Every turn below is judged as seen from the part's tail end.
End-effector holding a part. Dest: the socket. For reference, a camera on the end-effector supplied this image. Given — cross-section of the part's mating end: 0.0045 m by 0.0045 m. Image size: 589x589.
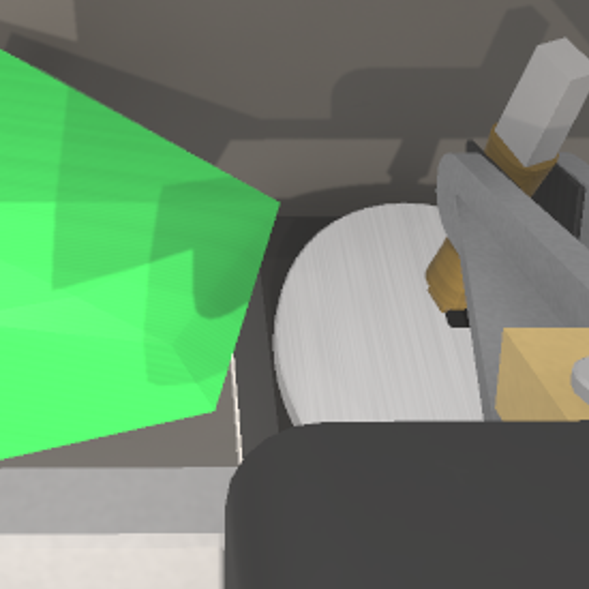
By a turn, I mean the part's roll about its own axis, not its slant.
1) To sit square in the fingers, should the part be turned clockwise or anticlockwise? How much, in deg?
19 degrees clockwise
